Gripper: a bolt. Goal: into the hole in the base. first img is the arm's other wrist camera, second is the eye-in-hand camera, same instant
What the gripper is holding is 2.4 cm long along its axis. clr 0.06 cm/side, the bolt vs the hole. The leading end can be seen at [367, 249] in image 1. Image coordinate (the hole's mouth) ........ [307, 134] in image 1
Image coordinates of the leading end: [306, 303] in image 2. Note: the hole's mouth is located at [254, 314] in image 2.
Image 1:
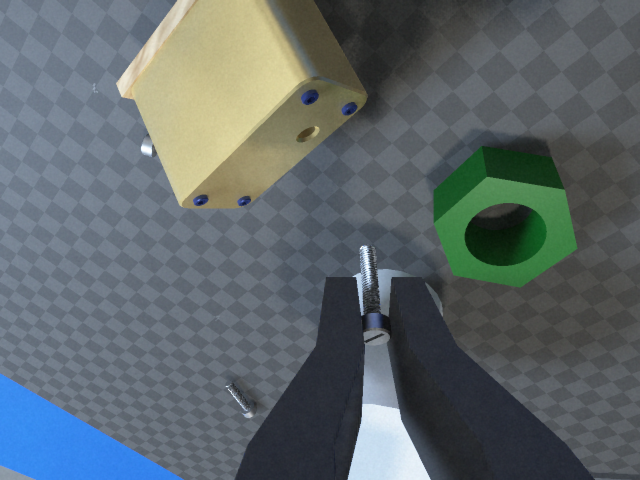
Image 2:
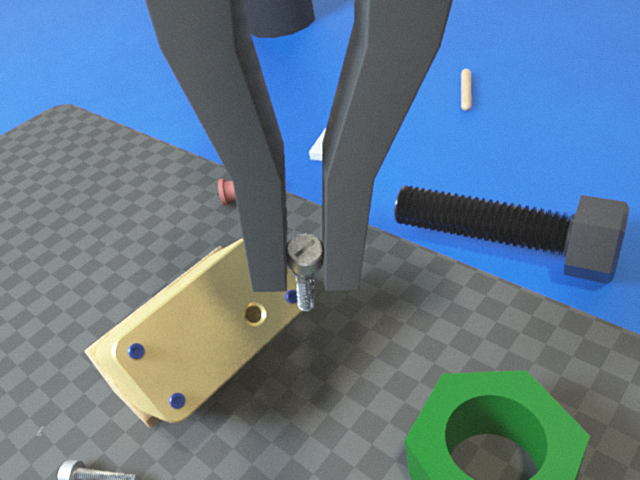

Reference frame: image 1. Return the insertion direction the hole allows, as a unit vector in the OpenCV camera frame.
[-0.43, -0.87, 0.25]
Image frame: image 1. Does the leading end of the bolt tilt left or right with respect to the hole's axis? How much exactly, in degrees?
right, 18 degrees
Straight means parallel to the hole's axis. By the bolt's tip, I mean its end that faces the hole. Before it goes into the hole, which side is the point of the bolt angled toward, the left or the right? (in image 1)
It's angled toward the right.
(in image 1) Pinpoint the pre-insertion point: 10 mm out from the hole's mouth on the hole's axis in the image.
[324, 166]
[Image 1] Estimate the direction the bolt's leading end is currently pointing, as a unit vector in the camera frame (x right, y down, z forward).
[0.00, -0.78, 0.63]
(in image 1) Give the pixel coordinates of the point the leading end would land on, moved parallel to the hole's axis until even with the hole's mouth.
[307, 134]
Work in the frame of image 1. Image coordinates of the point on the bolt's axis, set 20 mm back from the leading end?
[372, 321]
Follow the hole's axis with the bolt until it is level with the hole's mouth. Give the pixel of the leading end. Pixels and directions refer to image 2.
[254, 314]
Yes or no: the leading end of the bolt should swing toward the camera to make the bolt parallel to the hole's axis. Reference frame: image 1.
yes
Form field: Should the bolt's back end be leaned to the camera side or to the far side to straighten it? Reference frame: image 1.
The back end should be leaned 28° to the far side.
